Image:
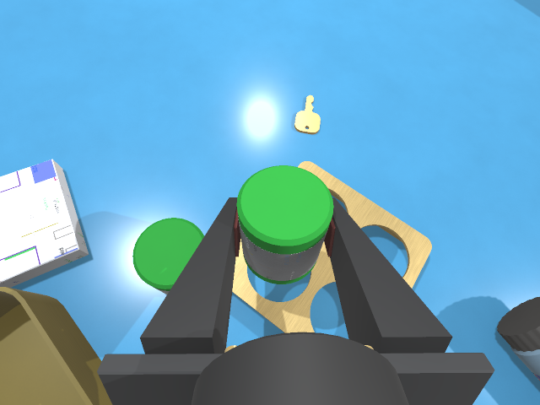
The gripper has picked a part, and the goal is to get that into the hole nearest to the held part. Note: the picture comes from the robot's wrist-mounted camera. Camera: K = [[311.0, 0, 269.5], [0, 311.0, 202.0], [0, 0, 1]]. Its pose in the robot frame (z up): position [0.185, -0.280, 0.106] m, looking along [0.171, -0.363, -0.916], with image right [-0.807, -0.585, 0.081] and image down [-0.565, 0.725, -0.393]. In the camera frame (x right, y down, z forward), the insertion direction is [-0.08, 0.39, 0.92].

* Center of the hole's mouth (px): (279, 268)
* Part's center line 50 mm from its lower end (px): (285, 201)
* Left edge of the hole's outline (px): (247, 267)
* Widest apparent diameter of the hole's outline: 66 px
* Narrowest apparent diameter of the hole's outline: 63 px
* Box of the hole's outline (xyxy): [247, 237, 311, 302]
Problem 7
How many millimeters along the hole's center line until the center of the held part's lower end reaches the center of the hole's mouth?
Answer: Unclear from nearly end-on: probably 27 to 51 mm. A side view would help.
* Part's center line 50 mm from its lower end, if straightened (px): (293, 219)
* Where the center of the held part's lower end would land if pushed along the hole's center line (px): (273, 264)
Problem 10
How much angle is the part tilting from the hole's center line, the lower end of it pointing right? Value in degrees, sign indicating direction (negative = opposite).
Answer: 4
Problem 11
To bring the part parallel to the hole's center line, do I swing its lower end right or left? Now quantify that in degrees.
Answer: Left, 4°
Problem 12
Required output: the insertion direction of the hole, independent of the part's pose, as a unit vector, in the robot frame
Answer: [0.00, 0.00, -1.00]
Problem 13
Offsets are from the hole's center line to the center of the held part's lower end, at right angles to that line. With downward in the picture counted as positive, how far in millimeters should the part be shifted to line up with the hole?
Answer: +2.9 mm
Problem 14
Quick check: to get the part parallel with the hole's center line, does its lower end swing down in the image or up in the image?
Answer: Up
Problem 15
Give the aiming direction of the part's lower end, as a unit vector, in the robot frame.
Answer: [-0.16, 0.11, -0.98]
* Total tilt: 11°
